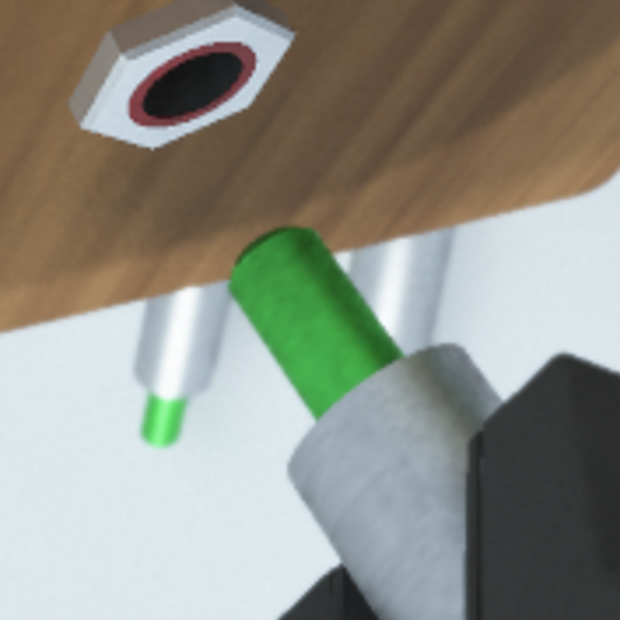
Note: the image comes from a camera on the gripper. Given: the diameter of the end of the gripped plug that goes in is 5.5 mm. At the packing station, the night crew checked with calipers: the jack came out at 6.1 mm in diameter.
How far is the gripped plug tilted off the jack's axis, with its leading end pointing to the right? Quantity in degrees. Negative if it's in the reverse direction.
-6
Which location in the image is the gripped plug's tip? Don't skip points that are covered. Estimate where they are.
(265, 251)
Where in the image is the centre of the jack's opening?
(192, 85)
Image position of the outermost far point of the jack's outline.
(203, 106)
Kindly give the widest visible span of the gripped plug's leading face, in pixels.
74
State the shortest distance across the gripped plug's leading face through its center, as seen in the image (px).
31
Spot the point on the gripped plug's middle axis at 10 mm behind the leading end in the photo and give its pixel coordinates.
(368, 399)
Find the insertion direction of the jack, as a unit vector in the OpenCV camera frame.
[-0.49, -0.77, 0.41]
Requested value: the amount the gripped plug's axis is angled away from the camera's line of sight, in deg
64
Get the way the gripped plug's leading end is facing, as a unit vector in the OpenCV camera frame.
[-0.58, -0.68, 0.45]
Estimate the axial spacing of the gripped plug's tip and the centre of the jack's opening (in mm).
11.1
